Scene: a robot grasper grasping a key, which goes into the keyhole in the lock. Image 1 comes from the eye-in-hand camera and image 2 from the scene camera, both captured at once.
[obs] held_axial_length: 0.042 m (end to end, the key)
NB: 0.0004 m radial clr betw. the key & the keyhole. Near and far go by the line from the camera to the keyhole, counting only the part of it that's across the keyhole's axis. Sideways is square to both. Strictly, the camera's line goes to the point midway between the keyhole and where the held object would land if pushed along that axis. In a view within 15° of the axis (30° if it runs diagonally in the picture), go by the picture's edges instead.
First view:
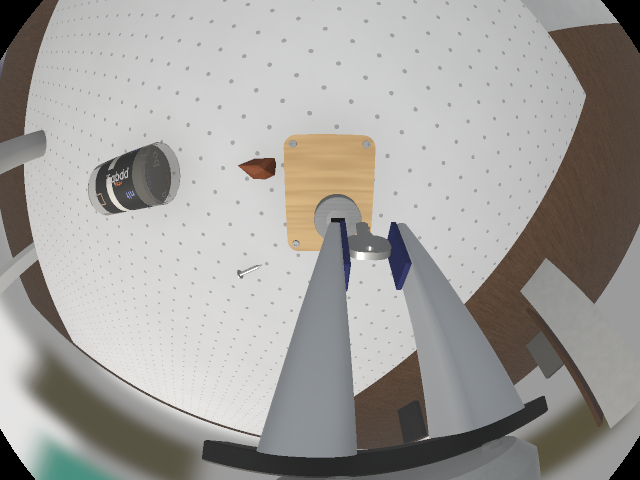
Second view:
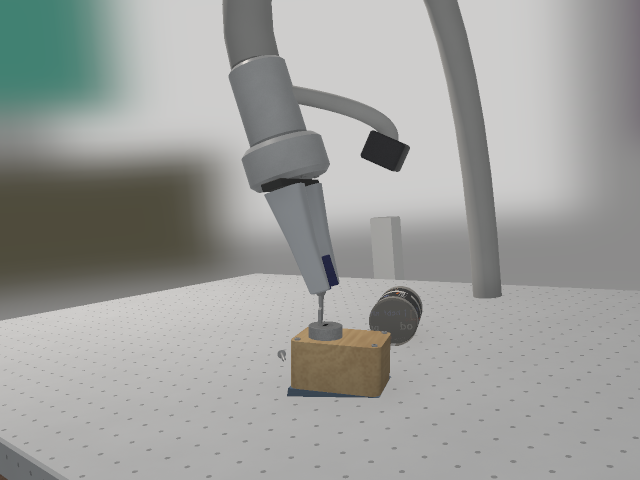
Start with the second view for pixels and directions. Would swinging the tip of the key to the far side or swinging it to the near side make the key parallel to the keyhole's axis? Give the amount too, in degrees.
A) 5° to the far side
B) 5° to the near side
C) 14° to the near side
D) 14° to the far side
A
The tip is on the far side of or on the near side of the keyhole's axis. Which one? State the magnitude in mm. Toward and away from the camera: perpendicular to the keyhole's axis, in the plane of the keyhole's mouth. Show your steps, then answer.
The second view: tip at (320, 323), keyhole at (325, 325)
The first view: tip at (362, 223), keyhole at (337, 220)
Let g be the gap along the axis, d the offset away from the second view's camera, and s the offset to the right in the second view
s ≈ -4.3 mm
In the second view it looks 1.3 mm out along the axis: 0.97 g + 0.23 d = 1.3
In the first view it looks 13.2 mm across the axis (right is positive): -1.0 d - 0.05 s = 13.2
Solving: g = 4.4 mm, d = -13.0 mm
=> 13.0 mm to the near side
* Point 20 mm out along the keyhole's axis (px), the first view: (340, 232)
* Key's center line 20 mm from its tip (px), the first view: (365, 236)
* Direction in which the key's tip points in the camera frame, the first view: [0.09, -0.39, 0.92]
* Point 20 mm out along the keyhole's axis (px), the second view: (325, 301)
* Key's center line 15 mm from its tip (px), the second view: (320, 304)
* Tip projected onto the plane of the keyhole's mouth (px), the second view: (320, 328)
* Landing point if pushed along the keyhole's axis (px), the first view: (361, 221)
